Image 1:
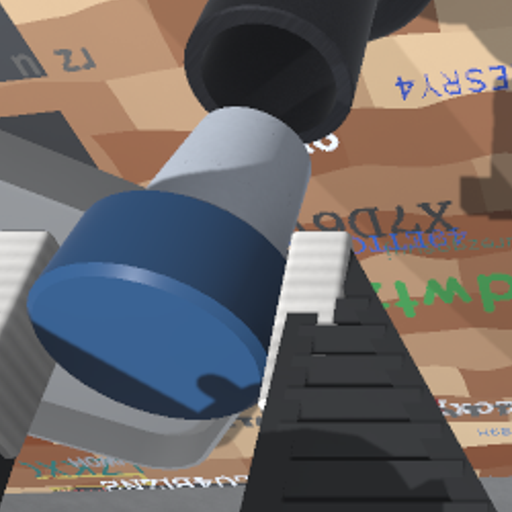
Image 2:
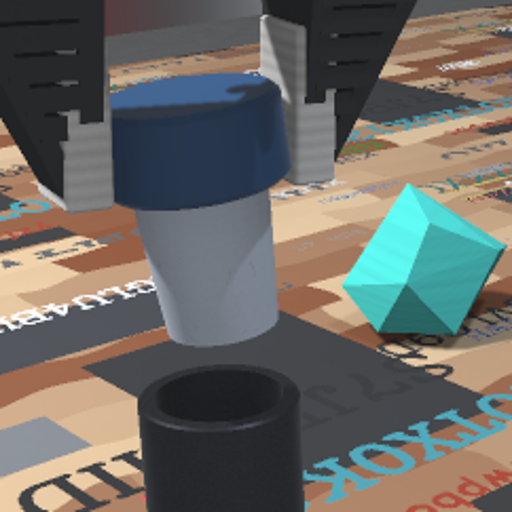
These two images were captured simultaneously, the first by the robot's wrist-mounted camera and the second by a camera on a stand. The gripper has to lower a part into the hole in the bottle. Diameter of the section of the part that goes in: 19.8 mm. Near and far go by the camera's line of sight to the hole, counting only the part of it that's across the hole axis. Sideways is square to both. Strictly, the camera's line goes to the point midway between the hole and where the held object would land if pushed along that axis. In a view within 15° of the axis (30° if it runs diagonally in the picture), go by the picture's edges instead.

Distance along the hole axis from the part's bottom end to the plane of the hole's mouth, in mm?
13.2 mm
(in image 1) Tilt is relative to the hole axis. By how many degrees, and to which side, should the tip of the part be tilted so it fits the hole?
5.8° to the left
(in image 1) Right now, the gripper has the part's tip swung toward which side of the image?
Right
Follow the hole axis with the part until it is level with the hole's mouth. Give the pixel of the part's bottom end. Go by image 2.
(228, 401)
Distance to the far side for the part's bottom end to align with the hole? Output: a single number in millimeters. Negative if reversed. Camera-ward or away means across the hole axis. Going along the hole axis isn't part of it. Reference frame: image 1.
-2.9
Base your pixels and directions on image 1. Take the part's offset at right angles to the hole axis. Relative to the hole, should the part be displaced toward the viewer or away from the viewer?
Toward the viewer
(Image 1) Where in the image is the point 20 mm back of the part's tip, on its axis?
(200, 254)
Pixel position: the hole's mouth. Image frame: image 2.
(219, 394)
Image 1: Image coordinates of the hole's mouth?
(269, 82)
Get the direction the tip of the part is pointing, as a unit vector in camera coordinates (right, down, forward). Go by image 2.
[0.10, 0.91, 0.41]
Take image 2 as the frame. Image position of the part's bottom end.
(223, 323)
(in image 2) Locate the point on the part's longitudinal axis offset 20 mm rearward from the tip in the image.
(201, 199)
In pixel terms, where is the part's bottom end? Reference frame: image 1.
(253, 156)
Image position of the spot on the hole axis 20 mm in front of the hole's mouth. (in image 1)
(236, 171)
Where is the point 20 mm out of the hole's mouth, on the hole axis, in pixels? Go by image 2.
(211, 276)
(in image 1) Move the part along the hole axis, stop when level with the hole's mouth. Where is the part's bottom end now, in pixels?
(273, 100)
